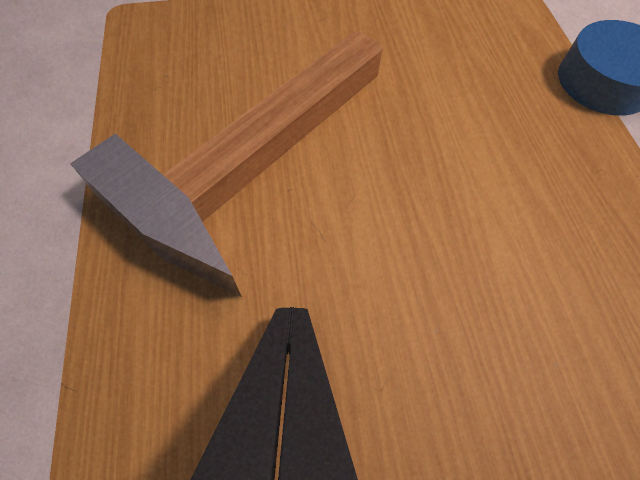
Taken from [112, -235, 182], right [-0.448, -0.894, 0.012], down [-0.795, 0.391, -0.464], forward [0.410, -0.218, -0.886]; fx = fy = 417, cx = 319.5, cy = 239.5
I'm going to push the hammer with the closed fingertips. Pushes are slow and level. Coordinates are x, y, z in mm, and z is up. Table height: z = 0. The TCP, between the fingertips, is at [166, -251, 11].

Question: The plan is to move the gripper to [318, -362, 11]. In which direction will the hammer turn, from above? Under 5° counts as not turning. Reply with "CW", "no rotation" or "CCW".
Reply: CCW
